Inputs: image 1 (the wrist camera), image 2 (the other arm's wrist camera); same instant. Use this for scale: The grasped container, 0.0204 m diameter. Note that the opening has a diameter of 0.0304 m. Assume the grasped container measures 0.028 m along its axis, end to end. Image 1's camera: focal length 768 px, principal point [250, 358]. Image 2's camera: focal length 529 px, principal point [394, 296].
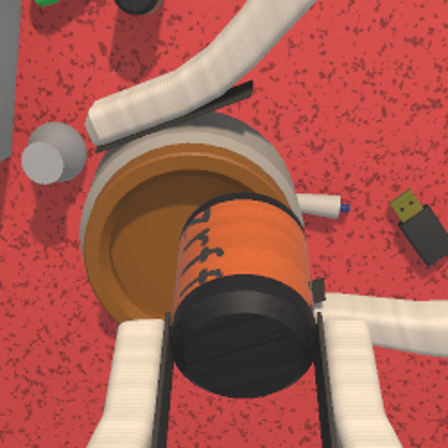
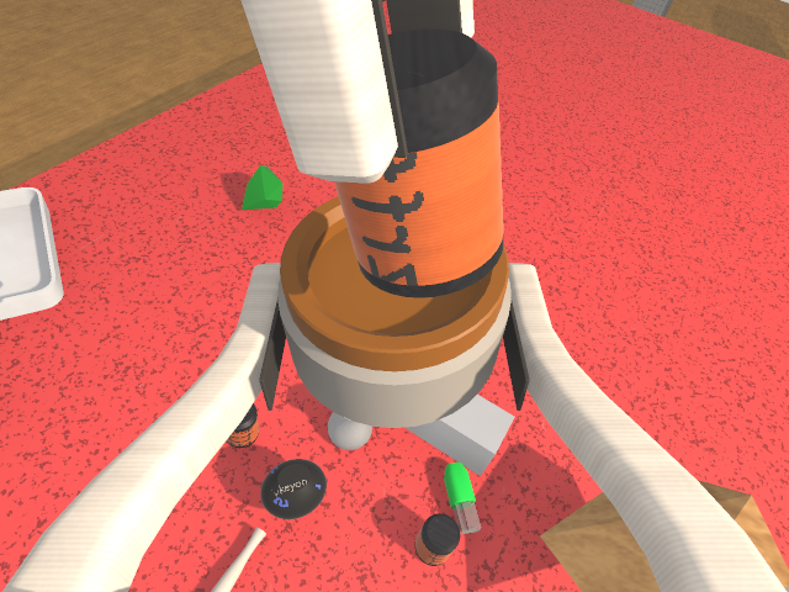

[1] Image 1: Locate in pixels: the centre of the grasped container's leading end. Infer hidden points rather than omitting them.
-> [243, 239]
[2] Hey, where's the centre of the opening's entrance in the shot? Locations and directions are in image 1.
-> [193, 259]
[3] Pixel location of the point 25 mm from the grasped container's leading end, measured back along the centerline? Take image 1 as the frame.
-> [243, 343]
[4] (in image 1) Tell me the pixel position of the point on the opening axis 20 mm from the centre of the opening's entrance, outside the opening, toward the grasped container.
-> [192, 313]
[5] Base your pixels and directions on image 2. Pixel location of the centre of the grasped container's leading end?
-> [431, 257]
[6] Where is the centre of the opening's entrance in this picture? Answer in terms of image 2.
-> [394, 256]
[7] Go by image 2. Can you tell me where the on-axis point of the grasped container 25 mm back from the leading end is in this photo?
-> [403, 84]
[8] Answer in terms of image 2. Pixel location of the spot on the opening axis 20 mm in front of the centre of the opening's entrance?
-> [394, 159]
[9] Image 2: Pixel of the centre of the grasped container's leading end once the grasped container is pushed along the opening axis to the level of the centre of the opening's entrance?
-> [427, 307]
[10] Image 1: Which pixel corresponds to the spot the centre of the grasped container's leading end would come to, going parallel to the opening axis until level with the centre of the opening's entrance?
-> [240, 213]
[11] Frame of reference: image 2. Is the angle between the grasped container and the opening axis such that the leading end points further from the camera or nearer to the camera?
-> Nearer
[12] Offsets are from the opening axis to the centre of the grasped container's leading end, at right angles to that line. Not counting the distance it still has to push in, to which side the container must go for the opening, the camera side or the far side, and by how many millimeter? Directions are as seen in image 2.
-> To the far side, 10.9 mm.
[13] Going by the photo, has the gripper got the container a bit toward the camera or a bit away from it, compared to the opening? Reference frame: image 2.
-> A bit toward the camera, 10.9 mm.
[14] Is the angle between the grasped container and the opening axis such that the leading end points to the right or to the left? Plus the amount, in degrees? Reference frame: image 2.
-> Right, 10°
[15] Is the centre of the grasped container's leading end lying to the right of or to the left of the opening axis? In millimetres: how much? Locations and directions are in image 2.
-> Right, 5.7 mm
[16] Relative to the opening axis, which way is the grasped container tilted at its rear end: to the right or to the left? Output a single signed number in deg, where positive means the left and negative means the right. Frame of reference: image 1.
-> +3
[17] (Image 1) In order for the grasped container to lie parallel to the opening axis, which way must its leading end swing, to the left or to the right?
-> Left
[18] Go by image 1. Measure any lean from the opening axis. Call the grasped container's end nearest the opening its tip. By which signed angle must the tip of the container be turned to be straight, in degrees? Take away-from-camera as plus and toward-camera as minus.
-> +11°
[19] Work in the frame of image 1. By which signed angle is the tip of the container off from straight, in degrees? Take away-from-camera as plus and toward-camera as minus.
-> -11°
